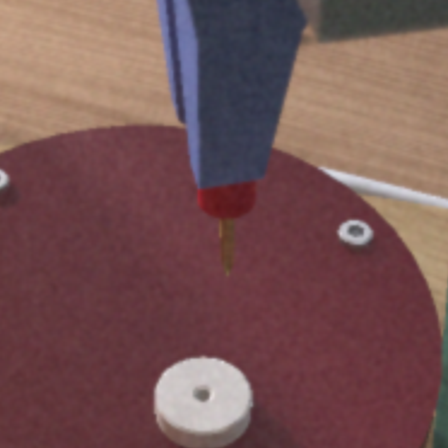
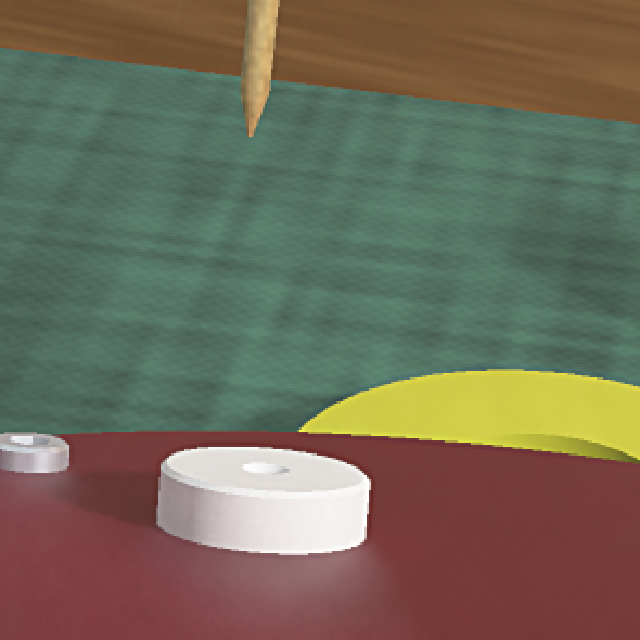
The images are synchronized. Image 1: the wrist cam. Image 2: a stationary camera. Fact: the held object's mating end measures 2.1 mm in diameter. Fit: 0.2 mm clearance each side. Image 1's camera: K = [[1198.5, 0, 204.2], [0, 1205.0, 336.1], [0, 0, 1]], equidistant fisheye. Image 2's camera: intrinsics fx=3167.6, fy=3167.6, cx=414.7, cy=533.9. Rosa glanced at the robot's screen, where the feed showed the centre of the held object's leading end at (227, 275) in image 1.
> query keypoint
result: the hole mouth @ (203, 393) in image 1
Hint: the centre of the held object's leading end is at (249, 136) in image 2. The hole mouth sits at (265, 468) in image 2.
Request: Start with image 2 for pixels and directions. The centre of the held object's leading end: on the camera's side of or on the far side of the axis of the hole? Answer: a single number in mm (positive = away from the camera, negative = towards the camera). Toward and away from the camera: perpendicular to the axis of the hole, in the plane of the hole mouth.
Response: -3

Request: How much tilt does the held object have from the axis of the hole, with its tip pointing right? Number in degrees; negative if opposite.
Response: -1
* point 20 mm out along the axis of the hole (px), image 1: (204, 306)
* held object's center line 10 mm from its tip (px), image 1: (227, 226)
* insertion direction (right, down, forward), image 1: [-0.01, 0.65, 0.76]
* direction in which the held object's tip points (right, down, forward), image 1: [0.02, 0.61, 0.79]
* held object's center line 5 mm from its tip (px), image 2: (257, 63)
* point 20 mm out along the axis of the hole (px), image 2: (288, 189)
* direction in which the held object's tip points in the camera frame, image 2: [-0.11, 0.98, 0.19]
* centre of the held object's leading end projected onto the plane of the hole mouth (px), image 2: (223, 474)
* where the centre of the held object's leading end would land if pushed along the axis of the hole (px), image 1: (224, 380)
